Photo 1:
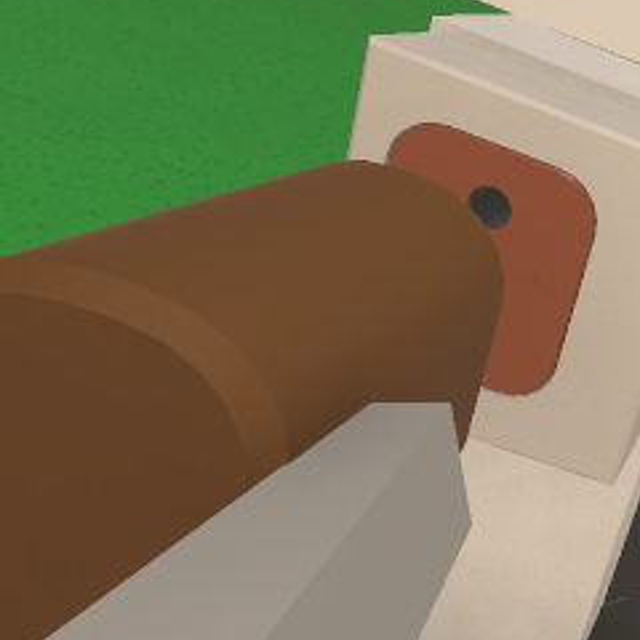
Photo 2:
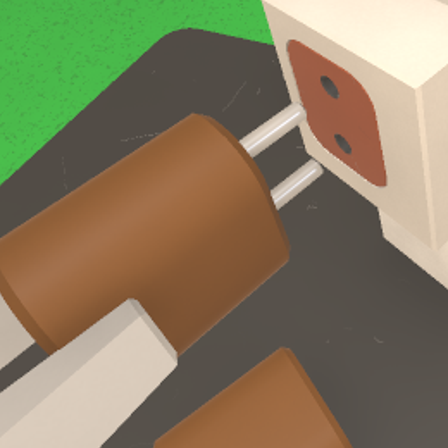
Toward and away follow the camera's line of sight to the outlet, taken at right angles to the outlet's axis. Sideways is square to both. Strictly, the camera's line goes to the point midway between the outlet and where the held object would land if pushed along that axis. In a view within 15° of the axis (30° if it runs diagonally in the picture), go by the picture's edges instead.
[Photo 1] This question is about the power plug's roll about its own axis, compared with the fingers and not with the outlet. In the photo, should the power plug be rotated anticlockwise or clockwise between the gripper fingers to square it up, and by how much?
It should be rotated 21° anticlockwise between the fingers.
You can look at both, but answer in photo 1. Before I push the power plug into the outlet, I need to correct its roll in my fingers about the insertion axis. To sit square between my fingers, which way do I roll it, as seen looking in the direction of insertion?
Counterclockwise
